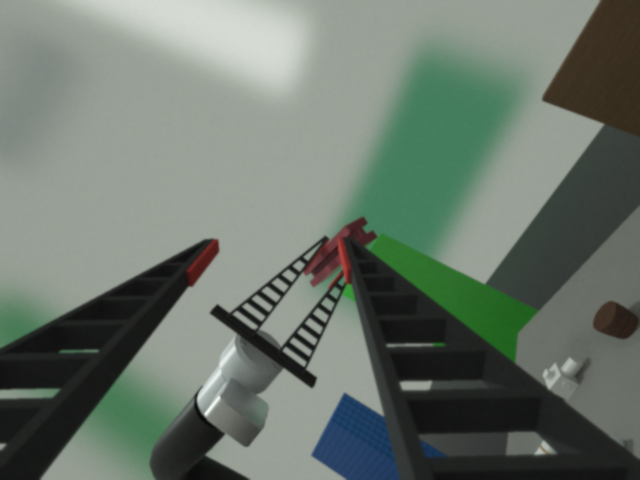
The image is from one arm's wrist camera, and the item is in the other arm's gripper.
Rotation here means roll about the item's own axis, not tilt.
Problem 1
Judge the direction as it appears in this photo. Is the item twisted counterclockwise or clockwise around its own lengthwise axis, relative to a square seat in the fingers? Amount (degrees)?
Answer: clockwise, 22.1°

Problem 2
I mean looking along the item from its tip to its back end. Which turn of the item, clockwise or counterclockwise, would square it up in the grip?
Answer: counterclockwise

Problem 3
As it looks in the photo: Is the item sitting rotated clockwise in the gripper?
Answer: yes
